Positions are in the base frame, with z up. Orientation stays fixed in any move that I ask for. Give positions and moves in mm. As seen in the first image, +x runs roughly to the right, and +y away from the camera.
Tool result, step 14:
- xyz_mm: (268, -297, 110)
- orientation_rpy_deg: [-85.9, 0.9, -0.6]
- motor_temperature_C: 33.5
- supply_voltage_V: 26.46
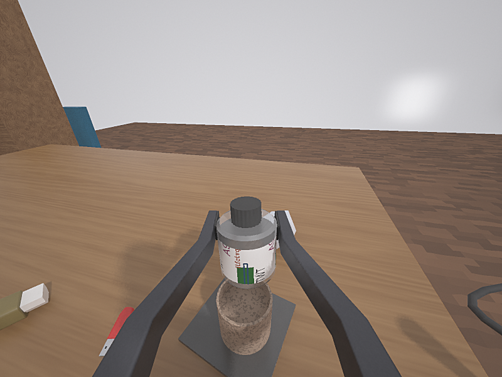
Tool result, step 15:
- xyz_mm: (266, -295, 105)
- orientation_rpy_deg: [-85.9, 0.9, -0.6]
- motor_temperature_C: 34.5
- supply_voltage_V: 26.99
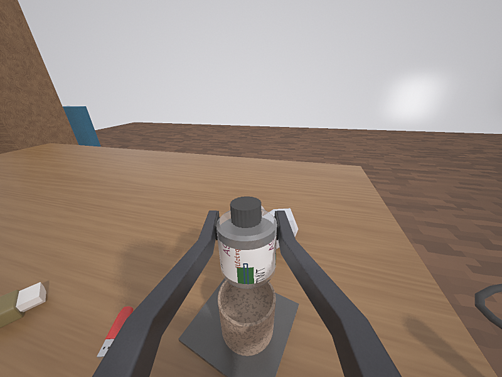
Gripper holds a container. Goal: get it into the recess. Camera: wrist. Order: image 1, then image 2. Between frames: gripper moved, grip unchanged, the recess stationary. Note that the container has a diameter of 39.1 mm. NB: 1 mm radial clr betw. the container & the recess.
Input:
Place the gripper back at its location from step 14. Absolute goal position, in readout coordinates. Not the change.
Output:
(268, -297, 110)
